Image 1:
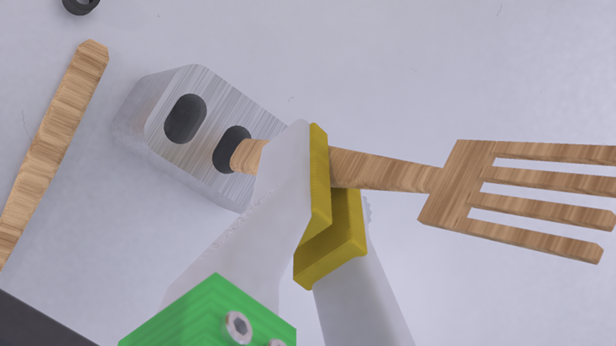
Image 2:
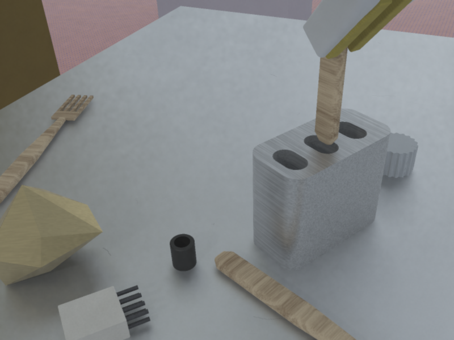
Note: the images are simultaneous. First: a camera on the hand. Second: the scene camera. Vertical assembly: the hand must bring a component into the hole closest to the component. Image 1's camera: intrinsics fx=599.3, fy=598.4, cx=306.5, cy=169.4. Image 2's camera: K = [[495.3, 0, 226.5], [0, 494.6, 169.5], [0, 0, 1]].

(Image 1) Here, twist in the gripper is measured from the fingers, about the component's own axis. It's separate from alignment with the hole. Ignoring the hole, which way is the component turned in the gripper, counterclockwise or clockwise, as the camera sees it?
It's turned counterclockwise in the gripper.
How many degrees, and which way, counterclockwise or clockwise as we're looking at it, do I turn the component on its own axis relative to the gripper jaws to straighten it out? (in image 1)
6.3 degrees clockwise
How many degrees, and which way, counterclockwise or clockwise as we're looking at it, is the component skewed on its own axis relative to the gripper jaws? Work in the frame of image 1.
6.3 degrees counterclockwise
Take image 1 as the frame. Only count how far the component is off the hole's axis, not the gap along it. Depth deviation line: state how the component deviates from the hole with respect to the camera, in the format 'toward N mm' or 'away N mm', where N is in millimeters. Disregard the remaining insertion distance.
away 2.0 mm
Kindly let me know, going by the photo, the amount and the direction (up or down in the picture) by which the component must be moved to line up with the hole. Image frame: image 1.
Up, 1.5 mm
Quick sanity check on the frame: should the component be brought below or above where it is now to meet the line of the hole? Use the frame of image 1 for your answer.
Above
